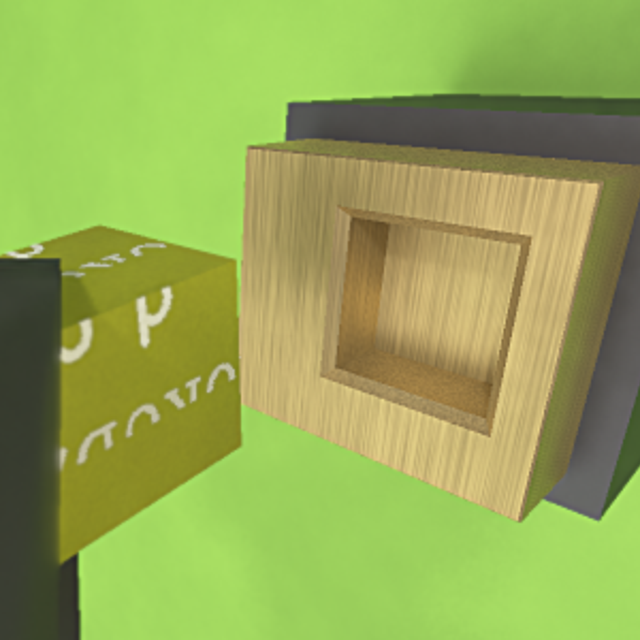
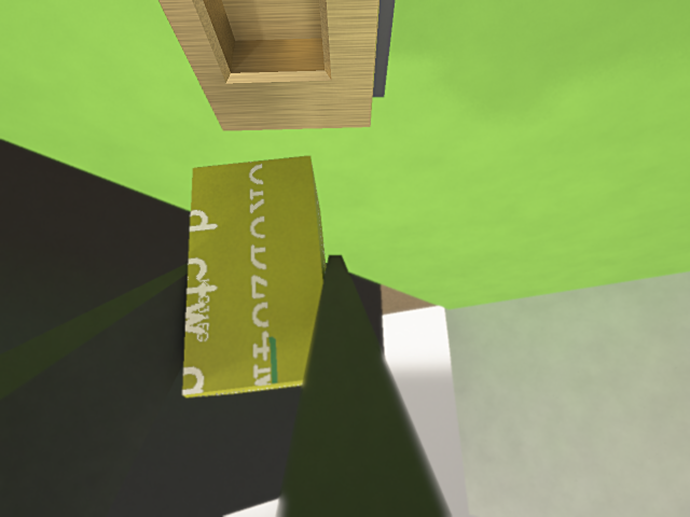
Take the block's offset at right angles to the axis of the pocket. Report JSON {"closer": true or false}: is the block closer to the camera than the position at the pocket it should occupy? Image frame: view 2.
{"closer": false}
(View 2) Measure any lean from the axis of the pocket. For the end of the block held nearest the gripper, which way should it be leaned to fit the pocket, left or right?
left
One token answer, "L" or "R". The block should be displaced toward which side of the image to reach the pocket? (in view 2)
L
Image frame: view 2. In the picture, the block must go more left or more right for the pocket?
More left
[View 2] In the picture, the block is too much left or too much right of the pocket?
Too much right
